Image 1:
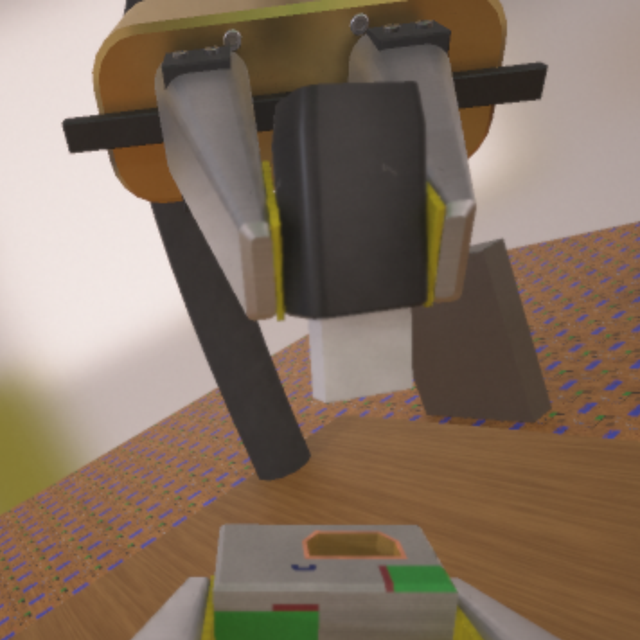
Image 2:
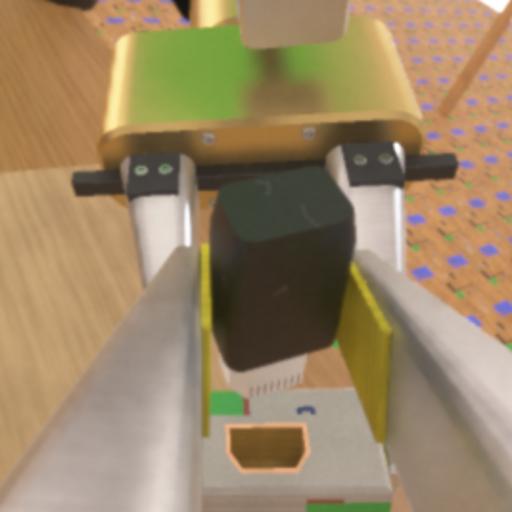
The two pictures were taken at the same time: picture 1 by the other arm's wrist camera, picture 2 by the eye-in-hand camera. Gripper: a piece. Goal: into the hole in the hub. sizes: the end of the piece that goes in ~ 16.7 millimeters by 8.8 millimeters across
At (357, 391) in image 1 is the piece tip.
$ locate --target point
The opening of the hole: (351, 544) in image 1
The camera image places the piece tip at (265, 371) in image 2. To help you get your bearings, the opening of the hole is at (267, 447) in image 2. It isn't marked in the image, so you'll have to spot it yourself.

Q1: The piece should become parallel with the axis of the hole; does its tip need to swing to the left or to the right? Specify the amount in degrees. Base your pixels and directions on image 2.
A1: right, 5.0°
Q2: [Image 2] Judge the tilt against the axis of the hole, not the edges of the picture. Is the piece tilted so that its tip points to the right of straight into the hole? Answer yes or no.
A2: no
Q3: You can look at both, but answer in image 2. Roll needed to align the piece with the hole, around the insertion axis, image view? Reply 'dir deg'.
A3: cw 18.6
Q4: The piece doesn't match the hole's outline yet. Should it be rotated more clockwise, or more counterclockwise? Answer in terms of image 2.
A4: It should be rotated more clockwise.
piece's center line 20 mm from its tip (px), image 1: (352, 277)
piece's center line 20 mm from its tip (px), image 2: (272, 310)
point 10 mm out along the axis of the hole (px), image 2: (266, 423)
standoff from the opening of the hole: 3.02 cm
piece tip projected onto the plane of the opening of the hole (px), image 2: (268, 450)
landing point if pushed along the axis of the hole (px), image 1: (349, 542)
